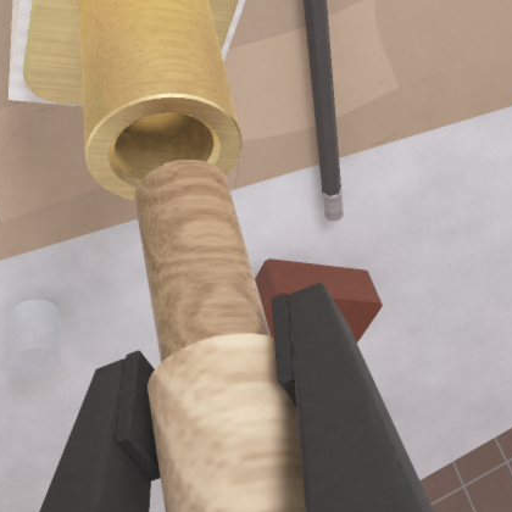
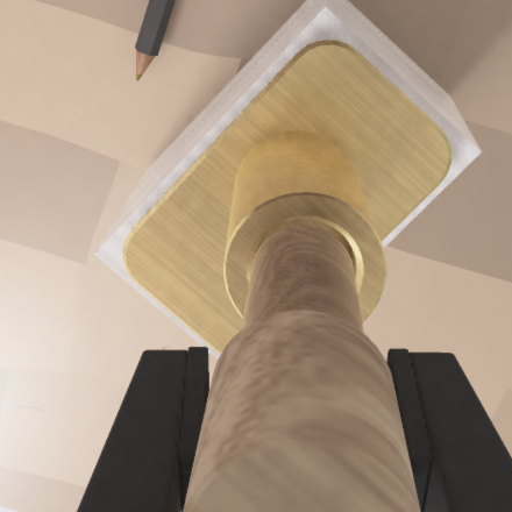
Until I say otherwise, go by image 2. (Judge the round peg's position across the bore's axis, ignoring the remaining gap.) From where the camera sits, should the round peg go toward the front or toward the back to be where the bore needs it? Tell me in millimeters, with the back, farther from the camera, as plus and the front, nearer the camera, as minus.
+3 mm
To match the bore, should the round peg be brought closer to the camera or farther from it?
Farther
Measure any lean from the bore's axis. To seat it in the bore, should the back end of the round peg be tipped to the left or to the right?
right
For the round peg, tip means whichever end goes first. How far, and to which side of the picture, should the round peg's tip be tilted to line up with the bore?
2.6° to the left
